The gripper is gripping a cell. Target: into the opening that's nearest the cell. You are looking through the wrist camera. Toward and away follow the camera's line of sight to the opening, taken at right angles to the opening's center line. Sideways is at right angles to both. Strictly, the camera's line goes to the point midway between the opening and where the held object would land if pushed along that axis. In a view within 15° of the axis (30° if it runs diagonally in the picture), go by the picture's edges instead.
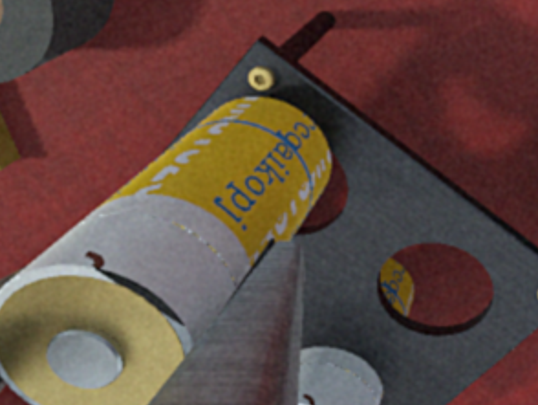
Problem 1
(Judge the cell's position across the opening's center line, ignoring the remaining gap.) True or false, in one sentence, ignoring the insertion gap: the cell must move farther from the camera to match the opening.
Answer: True, it must move farther from the camera.

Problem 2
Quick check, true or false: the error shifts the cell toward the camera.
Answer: True

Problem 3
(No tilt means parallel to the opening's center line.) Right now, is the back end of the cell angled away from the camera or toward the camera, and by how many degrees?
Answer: Toward the camera, 2 degrees

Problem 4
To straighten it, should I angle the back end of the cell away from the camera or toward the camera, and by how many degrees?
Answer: Away from the camera, 2 degrees

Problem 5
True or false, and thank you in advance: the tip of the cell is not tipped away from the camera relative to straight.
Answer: False

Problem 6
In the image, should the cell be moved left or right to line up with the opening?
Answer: Right
